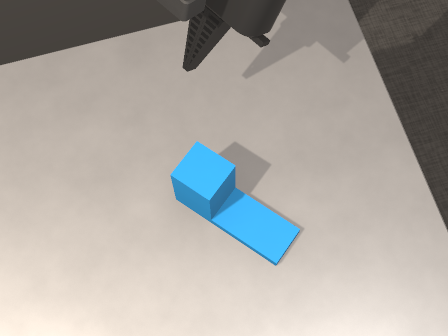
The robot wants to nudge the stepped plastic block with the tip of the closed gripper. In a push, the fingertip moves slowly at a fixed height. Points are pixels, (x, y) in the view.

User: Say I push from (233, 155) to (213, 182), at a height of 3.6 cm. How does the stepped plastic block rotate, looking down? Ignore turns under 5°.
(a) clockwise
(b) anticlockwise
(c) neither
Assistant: b
